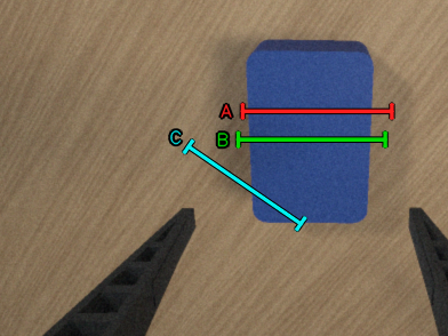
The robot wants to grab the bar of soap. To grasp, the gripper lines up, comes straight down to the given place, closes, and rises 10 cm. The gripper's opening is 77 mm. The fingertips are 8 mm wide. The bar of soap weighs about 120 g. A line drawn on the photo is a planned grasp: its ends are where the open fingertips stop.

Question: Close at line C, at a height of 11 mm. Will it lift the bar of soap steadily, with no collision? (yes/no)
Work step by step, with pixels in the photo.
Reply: Open fingertips: (188, 146) and (300, 223)
Way in: clear.
The fingers overlap it by 17 mm from their tips.
They only catch its edge, so the first finger pushes it aside.
Answer: no
